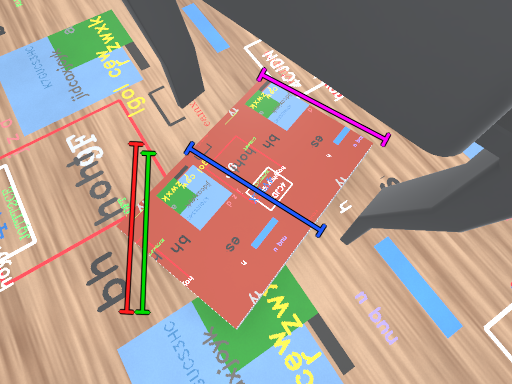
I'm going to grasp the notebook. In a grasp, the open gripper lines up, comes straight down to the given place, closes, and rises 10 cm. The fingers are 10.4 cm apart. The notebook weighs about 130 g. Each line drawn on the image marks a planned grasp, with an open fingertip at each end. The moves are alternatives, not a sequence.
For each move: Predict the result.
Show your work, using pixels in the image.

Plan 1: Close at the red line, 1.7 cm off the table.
Open fingertips: (136, 143) and (126, 311)
Way in: clear.
Between the pads: nothing. They close 0.4 cm short of it.
Answer: The fingers miss it, and close on air.

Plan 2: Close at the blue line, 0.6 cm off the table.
Open fingertips: (189, 148) and (321, 230)
Way in: clear.
The fingers overlap it by 0.6 cm from their tips.
Width at the pads: 9.3 cm
Once gripped, the pads press on it head-on.
Weight: about 130 g
Center of mass: (251, 186), 0.2 cm horizontally from the middle of where it's gripped
The pads can hold that.
Answer: It's held firmly, and lifts cleanly.
